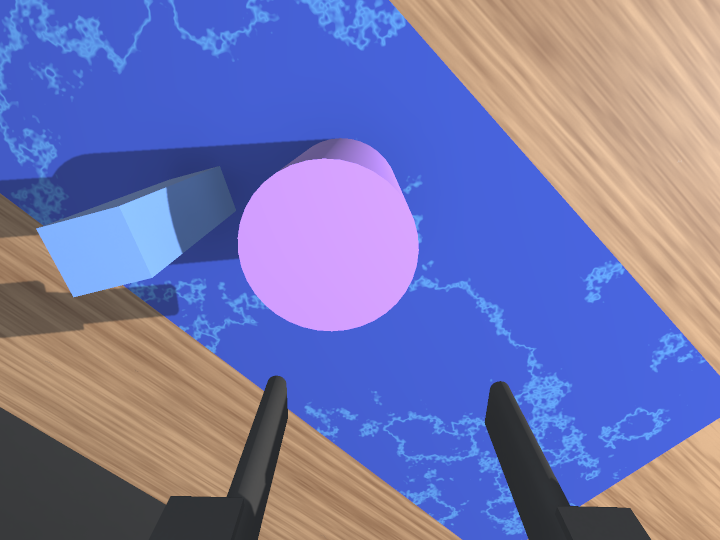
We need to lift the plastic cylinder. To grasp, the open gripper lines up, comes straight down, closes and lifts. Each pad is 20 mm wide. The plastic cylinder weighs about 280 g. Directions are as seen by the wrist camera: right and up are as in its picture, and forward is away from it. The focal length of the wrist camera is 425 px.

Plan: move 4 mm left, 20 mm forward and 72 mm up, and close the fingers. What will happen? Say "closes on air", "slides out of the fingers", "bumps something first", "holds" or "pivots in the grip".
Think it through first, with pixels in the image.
Open fingertips: [285, 197] and [459, 201]
Their height above the table: 76 mm
Way in: a finger hits the plastic cylinder at [261, 228].
Answer: bumps something first
